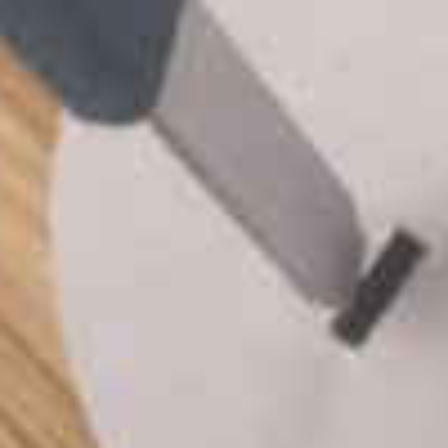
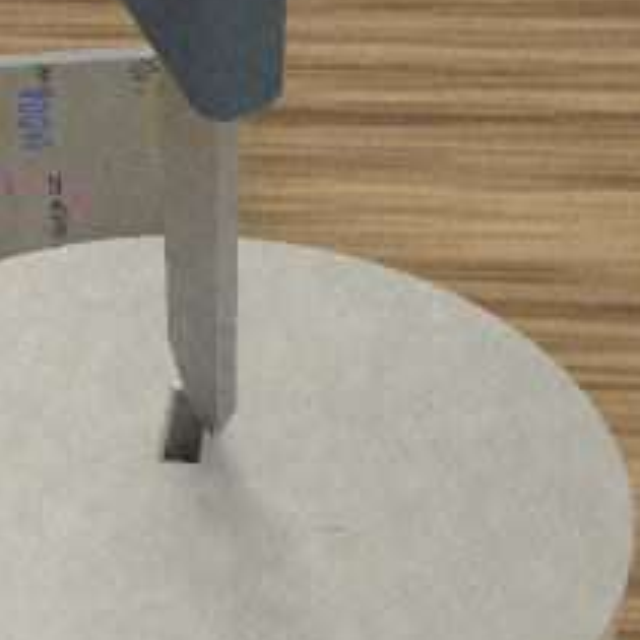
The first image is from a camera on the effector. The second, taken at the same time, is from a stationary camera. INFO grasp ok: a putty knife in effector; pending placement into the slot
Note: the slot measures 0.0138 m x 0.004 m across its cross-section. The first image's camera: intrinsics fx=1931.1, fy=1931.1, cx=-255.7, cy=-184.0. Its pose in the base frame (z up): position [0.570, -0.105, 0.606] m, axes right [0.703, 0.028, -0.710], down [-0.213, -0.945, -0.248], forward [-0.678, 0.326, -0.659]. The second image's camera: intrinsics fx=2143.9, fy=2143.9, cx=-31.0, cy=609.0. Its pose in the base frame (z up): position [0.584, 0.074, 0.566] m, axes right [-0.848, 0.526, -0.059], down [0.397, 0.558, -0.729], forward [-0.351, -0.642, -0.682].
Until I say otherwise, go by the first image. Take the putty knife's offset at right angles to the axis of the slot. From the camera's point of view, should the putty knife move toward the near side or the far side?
Toward the near side.
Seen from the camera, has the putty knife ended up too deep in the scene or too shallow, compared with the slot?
Too deep
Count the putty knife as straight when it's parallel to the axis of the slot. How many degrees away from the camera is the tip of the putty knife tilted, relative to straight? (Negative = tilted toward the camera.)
9.4°
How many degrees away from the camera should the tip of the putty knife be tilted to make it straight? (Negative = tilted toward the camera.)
-9.4°
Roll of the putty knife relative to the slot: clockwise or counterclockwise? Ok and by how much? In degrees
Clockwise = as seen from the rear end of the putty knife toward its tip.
counterclockwise, 32.3 degrees
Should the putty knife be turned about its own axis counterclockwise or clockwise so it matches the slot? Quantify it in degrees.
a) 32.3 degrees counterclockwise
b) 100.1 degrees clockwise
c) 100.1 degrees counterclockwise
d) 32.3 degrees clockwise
d
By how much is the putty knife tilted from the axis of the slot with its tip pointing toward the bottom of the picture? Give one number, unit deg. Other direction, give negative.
+17.1
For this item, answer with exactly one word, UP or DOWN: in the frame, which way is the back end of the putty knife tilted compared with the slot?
UP
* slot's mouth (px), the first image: [373, 288]
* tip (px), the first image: [354, 278]
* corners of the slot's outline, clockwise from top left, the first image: [395, 224], [424, 248], [351, 353], [323, 327]
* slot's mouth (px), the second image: [186, 421]
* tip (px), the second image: [201, 412]
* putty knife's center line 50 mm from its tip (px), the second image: [198, 126]
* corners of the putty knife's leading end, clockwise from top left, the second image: [183, 391], [192, 387], [220, 433], [211, 437]
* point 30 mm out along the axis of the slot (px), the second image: [189, 197]
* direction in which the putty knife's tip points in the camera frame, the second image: [0.10, 0.46, 0.88]
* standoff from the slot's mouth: 1 mm
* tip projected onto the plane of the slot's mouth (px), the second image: [201, 421]
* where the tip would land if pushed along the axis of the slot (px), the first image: [360, 279]
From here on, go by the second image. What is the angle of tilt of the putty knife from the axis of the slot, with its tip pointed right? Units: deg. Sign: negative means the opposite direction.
+1.0
